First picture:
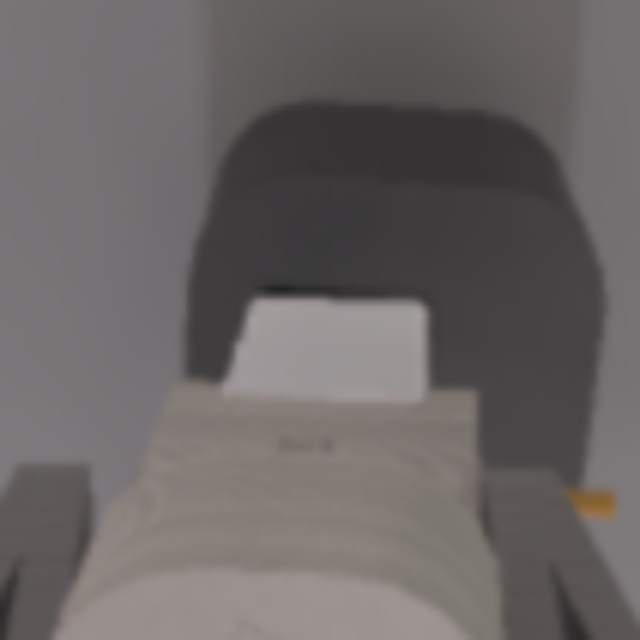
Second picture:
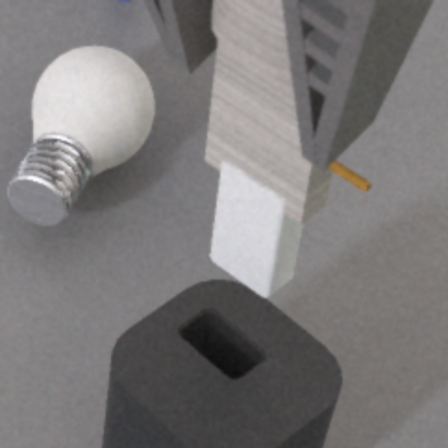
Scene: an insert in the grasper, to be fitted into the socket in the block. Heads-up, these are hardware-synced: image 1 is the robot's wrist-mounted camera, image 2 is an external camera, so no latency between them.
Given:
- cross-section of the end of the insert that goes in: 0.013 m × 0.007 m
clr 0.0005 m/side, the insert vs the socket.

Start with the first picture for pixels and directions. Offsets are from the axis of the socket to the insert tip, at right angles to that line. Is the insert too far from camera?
No

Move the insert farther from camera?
Yes

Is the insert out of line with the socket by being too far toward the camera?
Yes

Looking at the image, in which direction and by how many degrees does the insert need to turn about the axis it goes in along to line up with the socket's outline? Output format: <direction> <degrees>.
clockwise 3

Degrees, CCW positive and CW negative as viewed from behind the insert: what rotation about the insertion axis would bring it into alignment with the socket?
-3°

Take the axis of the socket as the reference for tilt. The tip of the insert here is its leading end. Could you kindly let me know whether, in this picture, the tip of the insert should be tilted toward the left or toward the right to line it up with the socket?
The tip should be tilted toward the left.

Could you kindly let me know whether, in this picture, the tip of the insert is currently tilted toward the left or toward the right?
The tip is tilted toward the right.

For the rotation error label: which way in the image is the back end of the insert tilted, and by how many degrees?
Left, 2°
